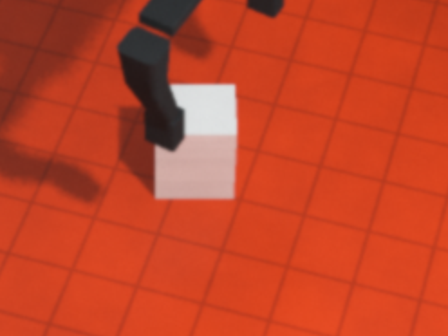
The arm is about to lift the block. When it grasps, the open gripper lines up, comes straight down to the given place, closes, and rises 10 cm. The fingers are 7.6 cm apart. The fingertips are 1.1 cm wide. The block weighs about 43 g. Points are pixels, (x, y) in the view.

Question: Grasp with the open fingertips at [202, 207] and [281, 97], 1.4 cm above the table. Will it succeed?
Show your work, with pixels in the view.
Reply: Way in: clear.
The fingers overlap it by 3.2 cm from their tips.
They meet a corner or a slope.
That's too steep for friction to hold.
Answer: No.
